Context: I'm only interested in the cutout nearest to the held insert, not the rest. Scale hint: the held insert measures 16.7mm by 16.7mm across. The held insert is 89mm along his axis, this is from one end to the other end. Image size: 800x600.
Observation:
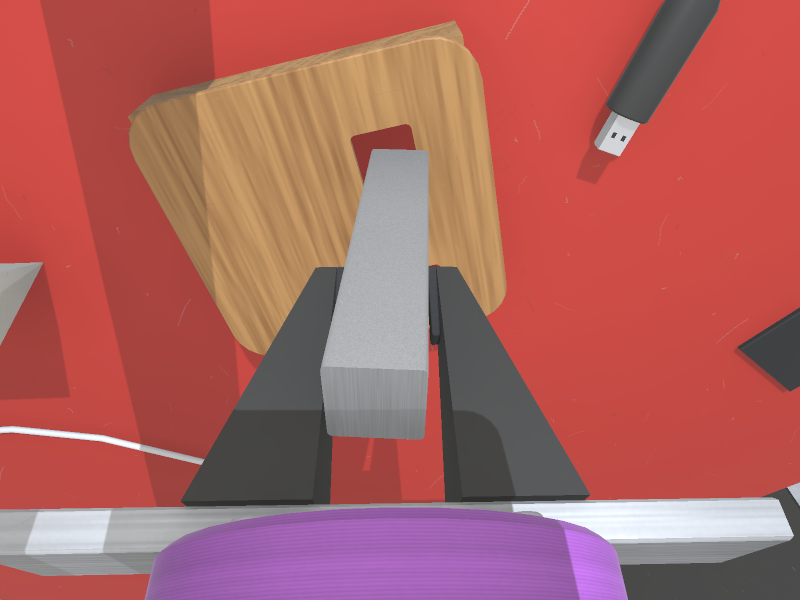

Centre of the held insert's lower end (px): [399, 176]
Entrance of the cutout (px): [386, 159]
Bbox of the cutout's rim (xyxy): [348, 122, 422, 192]
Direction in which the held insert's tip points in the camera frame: [0.04, -0.60, 0.80]
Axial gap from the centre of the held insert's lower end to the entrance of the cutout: 3 mm
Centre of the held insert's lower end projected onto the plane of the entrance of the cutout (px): [399, 172]

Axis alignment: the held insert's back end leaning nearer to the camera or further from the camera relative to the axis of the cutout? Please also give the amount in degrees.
Nearer, 1°

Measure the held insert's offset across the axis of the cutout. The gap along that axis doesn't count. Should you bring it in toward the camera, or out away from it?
In toward the camera

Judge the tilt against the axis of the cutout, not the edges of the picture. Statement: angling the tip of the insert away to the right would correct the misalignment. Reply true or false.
false

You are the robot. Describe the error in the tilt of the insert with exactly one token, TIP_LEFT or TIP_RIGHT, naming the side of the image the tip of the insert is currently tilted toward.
TIP_RIGHT

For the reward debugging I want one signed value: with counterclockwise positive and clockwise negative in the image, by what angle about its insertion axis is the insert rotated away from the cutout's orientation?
-13°

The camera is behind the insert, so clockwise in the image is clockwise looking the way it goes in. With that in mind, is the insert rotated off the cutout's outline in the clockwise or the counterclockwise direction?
It's rotated off in the clockwise direction.
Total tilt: 4°
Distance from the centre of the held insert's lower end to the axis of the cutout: 6 mm
